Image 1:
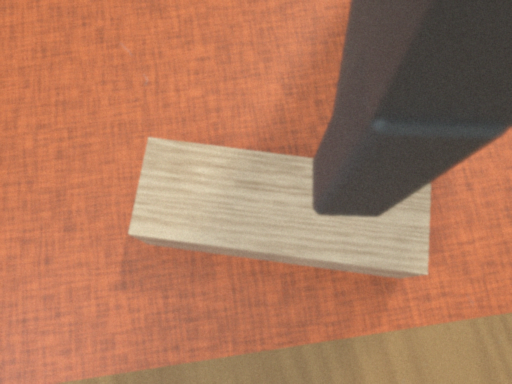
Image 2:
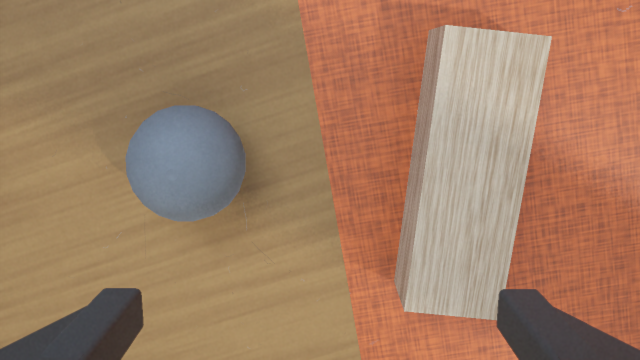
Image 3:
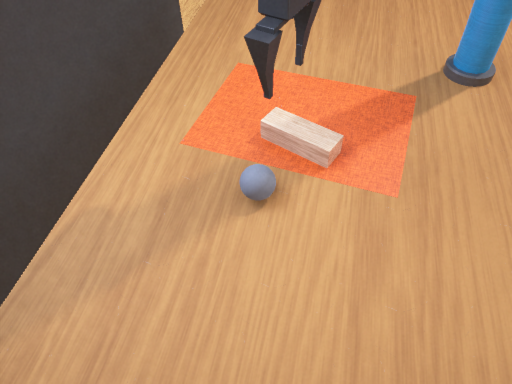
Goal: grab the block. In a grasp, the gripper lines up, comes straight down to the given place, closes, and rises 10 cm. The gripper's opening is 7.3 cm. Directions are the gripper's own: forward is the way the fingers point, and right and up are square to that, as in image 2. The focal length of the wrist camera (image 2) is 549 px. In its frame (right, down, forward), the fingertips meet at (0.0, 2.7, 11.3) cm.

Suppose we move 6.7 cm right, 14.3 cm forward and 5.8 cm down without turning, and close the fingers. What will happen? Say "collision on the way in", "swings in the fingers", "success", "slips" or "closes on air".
success
